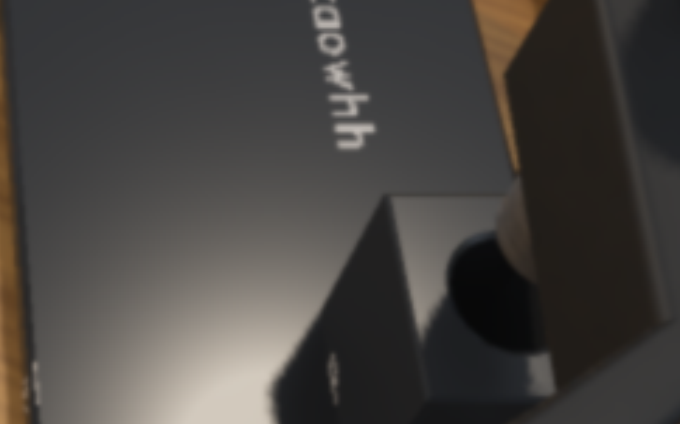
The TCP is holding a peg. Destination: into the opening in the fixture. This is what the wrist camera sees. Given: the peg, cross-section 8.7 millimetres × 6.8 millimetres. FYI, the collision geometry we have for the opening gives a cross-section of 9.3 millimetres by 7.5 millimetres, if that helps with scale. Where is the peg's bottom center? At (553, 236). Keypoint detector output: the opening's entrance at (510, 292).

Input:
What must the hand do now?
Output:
It's lined up and straight, so guide it straight in.

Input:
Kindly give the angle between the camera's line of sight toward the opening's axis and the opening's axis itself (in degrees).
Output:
28°

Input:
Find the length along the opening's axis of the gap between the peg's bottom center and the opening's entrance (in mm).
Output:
11 mm

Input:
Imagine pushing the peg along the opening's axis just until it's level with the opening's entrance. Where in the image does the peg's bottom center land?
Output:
(512, 292)

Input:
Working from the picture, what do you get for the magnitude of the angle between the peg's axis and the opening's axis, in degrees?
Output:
0°
